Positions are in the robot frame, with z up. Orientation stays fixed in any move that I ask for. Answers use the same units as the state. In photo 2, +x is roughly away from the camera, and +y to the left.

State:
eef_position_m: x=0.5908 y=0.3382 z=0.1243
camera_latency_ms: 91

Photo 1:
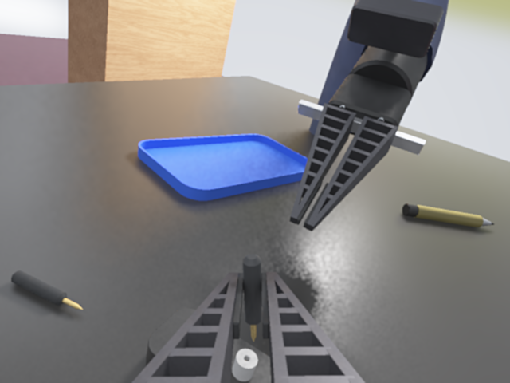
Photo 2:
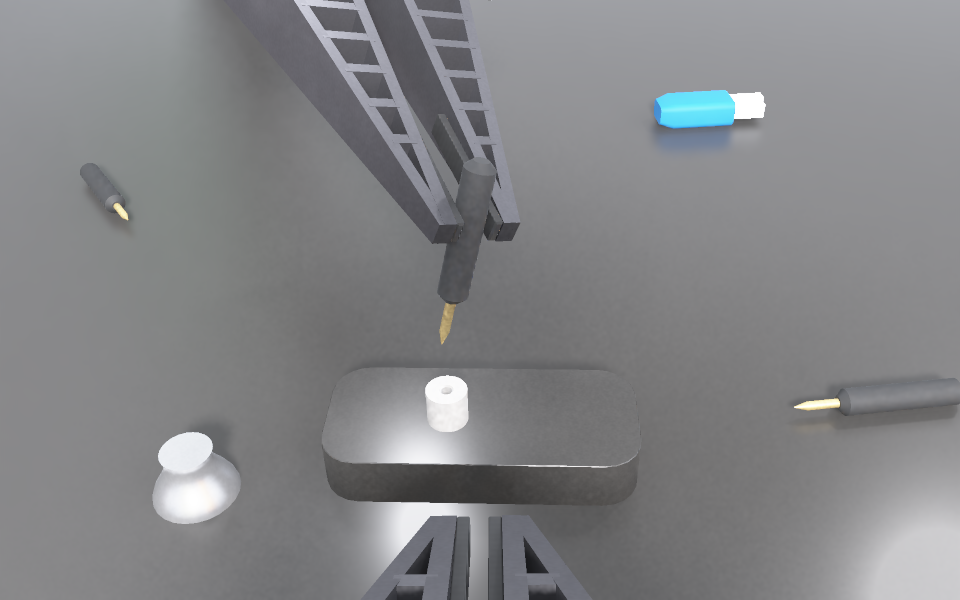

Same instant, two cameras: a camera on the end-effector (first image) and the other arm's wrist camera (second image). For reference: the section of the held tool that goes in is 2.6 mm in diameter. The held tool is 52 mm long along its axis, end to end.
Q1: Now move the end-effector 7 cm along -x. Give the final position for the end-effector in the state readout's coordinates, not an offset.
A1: x=0.5208 y=0.3382 z=0.1243
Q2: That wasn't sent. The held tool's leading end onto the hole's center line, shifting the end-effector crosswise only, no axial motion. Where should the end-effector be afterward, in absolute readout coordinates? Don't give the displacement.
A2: x=0.5896 y=0.3375 z=0.1243
